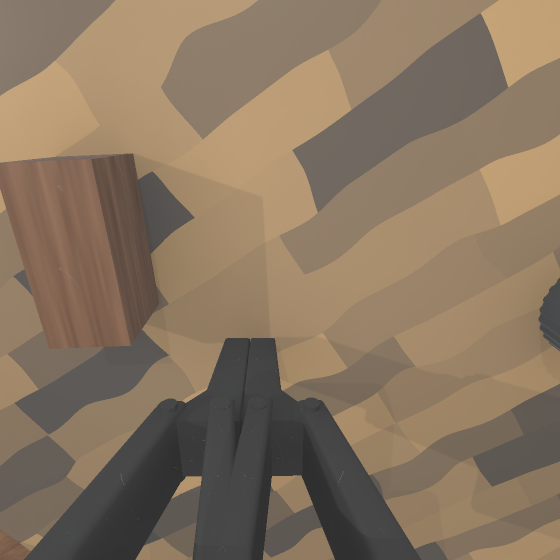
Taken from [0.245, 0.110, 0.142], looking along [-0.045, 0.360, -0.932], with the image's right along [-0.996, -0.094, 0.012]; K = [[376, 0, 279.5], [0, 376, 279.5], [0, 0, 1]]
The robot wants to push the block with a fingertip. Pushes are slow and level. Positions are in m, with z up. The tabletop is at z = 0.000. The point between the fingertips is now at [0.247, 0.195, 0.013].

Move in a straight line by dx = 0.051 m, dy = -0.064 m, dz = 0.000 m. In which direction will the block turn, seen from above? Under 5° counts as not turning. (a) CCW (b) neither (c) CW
a
